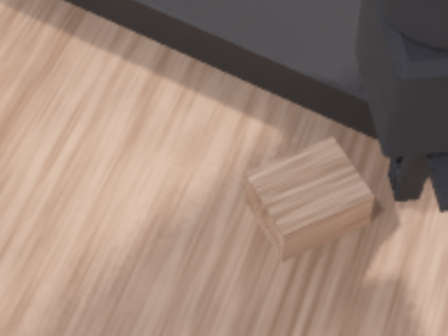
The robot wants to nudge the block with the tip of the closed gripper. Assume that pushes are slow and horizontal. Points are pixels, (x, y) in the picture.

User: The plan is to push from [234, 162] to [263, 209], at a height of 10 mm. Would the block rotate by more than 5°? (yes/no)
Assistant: yes
